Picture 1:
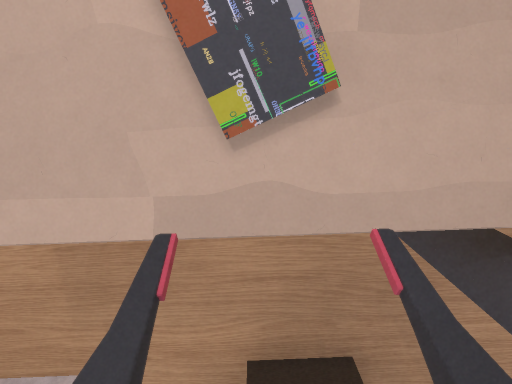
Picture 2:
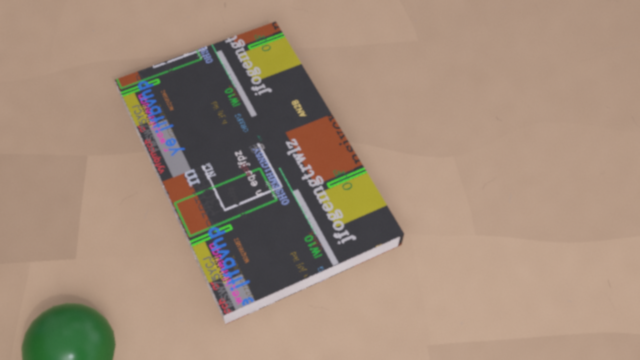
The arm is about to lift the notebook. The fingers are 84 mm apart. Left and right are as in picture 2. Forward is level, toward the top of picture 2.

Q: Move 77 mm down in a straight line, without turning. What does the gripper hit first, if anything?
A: Nothing
